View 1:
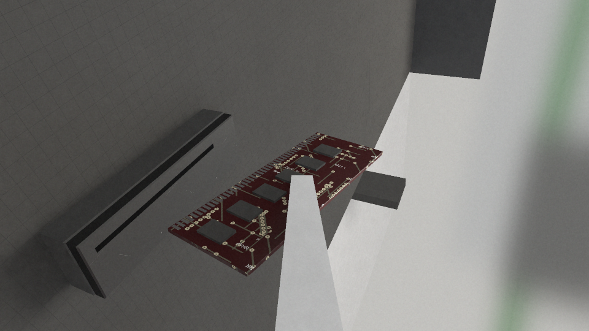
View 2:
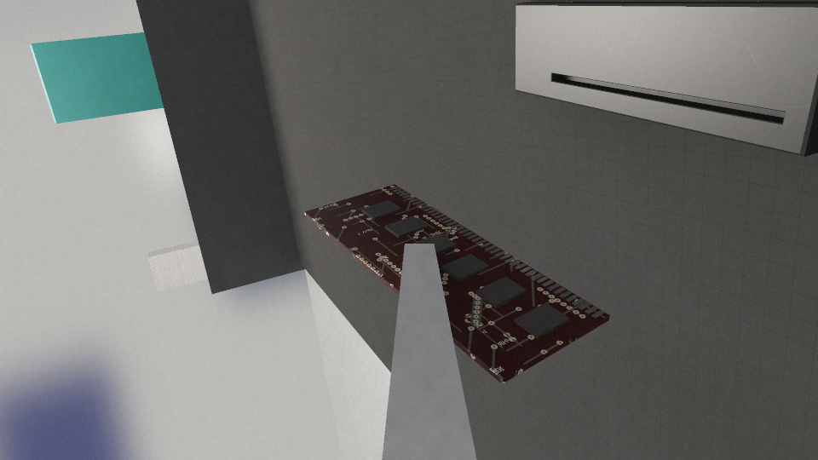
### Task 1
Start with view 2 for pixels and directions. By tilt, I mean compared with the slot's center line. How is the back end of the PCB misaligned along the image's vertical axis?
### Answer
Tilted down
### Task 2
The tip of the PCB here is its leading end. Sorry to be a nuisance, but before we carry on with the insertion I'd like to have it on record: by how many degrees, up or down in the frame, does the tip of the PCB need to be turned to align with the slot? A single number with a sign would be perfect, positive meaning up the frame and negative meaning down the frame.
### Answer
-4.0°
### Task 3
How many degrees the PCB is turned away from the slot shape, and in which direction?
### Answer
6.7° clockwise
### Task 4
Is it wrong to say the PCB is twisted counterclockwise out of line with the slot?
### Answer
Yes
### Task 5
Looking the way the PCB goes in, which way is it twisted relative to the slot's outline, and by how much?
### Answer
Clockwise, 6.7°
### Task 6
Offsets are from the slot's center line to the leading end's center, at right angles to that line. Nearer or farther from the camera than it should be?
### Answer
farther
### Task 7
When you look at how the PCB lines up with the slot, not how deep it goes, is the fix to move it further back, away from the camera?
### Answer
No
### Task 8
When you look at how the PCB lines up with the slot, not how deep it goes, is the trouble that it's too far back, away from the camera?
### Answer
Yes
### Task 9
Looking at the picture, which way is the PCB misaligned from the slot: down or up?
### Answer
Down
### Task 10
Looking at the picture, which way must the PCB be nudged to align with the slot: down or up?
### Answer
Up
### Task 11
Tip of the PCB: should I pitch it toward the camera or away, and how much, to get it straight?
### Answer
Toward, 9.4°
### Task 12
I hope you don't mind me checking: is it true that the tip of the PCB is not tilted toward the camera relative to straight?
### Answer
Yes
